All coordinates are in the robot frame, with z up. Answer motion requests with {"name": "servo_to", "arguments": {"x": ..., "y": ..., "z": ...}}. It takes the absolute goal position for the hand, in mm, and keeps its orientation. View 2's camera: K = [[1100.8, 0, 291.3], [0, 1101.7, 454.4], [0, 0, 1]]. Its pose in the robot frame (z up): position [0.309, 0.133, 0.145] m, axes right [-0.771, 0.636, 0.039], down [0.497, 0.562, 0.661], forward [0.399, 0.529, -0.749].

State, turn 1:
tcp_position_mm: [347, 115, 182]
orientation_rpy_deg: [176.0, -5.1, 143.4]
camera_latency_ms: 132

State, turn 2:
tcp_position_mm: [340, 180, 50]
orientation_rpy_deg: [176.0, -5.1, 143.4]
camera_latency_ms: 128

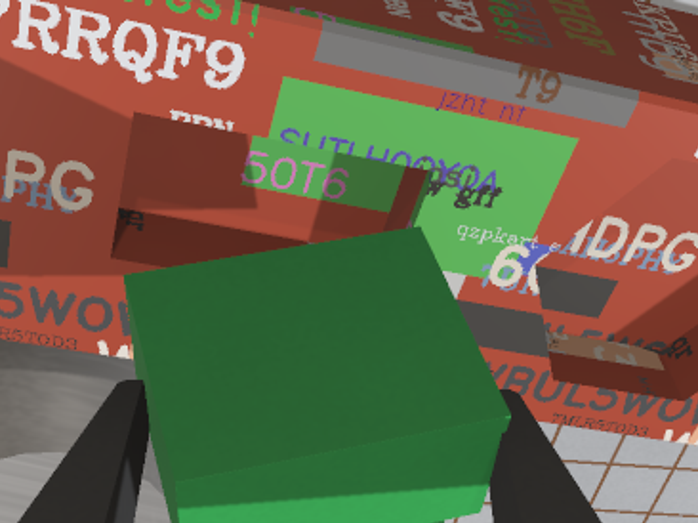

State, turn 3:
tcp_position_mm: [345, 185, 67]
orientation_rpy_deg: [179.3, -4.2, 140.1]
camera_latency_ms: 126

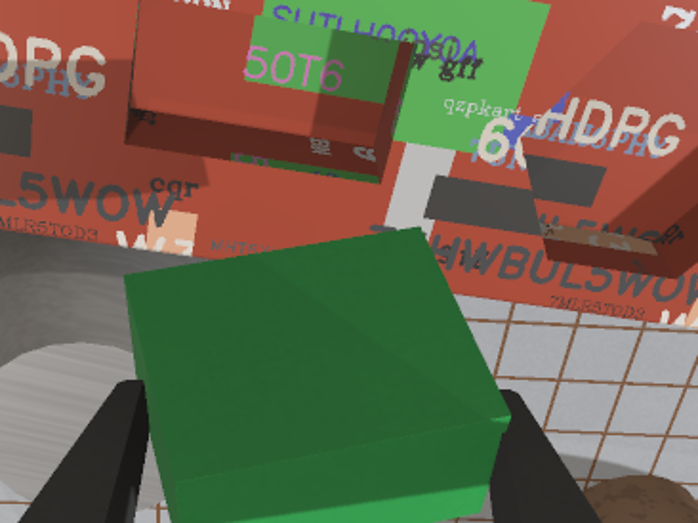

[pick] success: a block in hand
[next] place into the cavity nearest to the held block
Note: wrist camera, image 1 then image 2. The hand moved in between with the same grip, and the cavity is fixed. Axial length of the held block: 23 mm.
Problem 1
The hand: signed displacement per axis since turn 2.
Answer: [5, 5, 17]

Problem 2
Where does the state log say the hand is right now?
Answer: [345, 185, 67]

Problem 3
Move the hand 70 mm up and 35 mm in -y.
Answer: {"name": "servo_to", "arguments": {"x": 345, "y": 150, "z": 137}}
